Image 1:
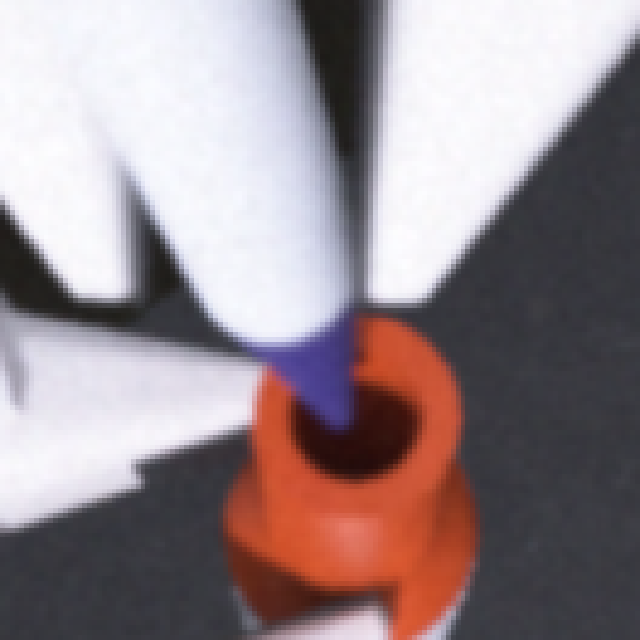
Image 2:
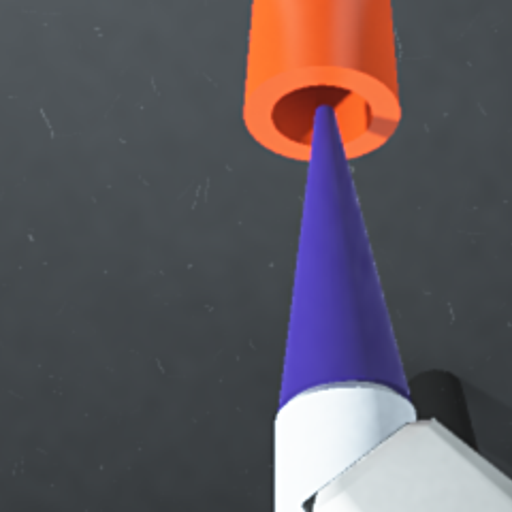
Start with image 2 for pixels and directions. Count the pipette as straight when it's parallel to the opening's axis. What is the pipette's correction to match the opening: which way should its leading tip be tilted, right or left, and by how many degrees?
Right, 3 degrees
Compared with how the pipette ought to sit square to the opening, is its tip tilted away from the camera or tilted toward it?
Away from the camera
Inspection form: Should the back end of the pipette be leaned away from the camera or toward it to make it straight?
The back end should be leaned 7° away from the camera.
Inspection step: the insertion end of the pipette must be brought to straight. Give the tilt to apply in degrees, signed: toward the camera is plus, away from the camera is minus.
7°
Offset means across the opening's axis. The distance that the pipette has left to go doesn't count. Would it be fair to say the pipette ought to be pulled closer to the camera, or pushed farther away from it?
pushed
